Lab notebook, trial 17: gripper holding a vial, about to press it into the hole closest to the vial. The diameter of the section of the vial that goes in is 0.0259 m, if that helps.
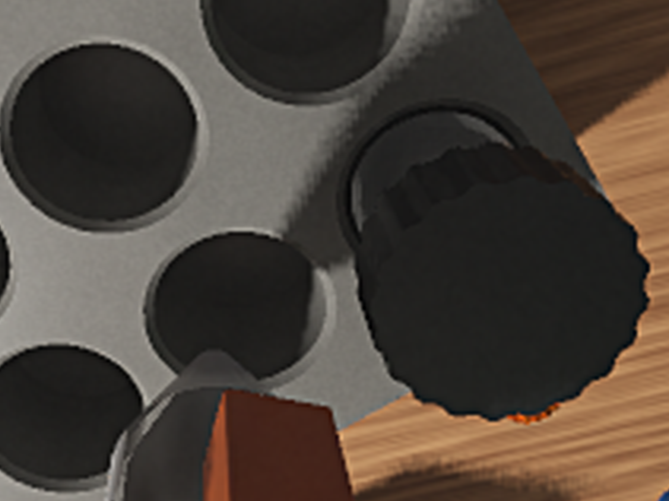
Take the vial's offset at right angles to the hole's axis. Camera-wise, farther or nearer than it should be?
Farther

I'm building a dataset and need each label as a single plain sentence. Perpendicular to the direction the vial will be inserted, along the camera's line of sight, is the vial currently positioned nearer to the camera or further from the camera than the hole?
It is positioned further from the camera.

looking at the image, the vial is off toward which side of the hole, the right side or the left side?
the left side
